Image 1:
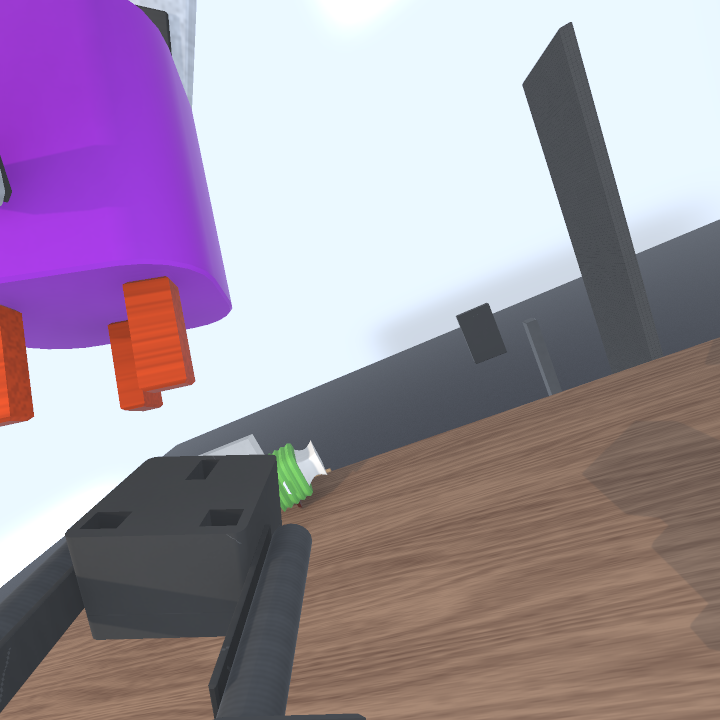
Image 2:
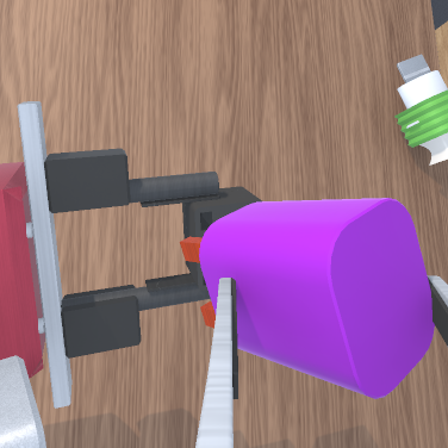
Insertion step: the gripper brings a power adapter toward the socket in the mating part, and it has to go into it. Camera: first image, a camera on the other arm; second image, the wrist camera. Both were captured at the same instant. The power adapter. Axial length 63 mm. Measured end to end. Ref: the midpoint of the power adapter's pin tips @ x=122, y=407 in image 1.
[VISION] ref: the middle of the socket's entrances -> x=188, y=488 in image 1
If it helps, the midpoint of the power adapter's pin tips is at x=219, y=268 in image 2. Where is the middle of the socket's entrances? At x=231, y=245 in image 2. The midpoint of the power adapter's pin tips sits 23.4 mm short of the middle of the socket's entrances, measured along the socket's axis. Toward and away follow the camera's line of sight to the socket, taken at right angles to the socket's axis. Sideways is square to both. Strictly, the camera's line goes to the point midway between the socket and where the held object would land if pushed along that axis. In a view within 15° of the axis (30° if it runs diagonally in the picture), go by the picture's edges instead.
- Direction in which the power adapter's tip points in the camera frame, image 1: [0.24, 0.96, -0.13]
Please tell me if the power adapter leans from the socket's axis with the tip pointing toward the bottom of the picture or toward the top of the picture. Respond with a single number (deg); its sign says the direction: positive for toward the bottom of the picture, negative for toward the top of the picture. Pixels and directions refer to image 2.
13
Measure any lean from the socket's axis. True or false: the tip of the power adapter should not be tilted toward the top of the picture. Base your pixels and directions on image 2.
False
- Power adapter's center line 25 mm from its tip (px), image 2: x=271, y=276
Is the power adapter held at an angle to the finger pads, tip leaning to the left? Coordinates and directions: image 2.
Yes
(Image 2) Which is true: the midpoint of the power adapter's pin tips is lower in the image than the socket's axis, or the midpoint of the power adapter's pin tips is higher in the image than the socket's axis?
Higher
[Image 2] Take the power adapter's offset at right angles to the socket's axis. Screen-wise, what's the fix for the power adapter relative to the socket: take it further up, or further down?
Take it further down on the screen.
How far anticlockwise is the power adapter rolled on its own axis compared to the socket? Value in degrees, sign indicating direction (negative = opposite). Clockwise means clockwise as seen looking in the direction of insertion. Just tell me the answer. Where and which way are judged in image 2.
11
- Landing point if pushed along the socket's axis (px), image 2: x=202, y=243
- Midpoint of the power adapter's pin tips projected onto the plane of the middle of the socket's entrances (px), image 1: x=146, y=525
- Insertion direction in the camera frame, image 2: [-0.31, -0.18, 0.94]
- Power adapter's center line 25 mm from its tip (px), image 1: x=101, y=270
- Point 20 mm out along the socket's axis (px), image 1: x=174, y=402
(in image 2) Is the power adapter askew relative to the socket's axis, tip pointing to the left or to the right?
Left
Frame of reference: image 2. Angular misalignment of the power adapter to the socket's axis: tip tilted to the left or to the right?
Left
